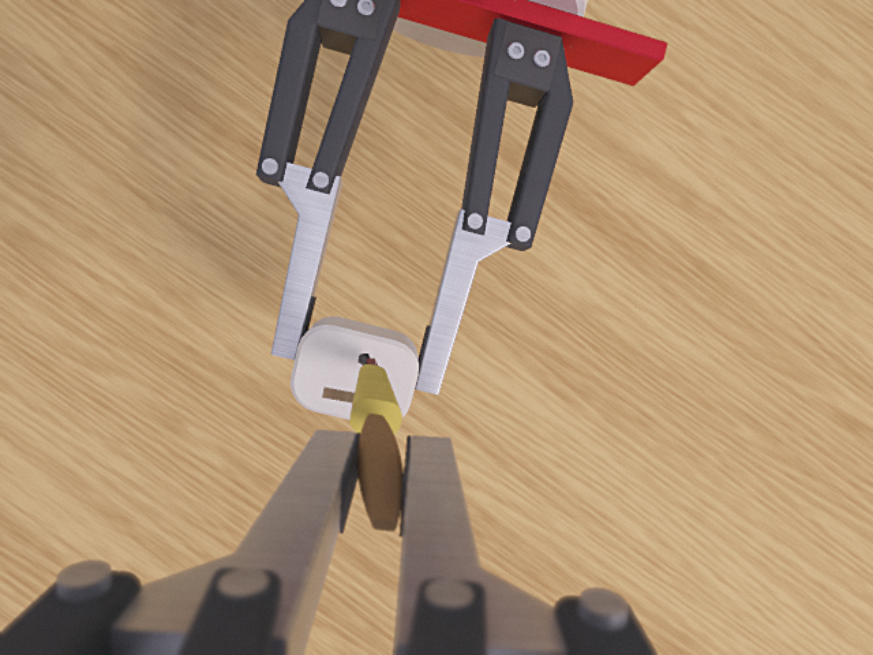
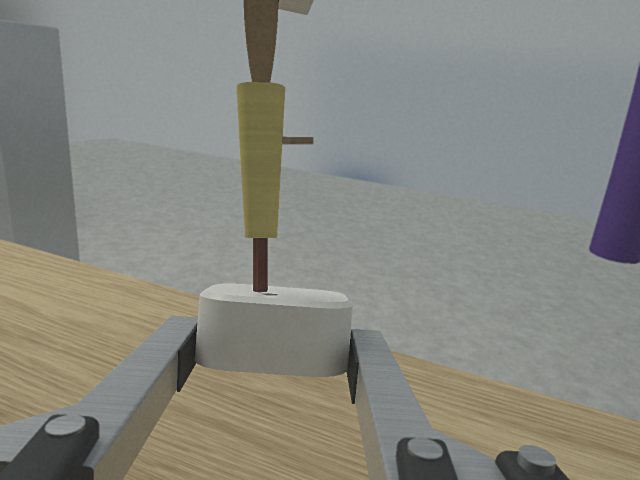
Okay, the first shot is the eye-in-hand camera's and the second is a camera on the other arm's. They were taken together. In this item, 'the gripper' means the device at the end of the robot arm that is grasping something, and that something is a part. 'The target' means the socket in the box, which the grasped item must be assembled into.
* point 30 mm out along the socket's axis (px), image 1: [356, 388]

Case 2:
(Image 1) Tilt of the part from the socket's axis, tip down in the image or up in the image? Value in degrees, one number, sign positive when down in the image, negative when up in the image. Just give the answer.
-1
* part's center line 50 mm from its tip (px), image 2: [261, 73]
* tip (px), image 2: [261, 291]
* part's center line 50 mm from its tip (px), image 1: [376, 423]
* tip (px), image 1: [371, 363]
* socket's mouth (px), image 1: [364, 359]
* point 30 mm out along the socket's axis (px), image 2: [280, 163]
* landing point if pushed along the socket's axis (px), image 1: [371, 362]
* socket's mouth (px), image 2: [270, 294]
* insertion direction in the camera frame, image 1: [-0.04, -0.18, 0.98]

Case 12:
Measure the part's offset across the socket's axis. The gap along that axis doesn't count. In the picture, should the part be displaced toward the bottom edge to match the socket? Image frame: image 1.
No

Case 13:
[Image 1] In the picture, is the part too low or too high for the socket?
It's too low in the picture.
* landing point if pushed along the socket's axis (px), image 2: [260, 293]
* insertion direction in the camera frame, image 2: [-0.08, 1.00, 0.00]

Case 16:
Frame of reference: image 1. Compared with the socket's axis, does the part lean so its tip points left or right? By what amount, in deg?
left, 4°

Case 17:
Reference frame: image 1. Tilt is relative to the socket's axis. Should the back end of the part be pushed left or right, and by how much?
Left, 4°

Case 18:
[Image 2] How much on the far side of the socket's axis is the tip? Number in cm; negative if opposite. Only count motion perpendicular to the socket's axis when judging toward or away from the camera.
+0.06
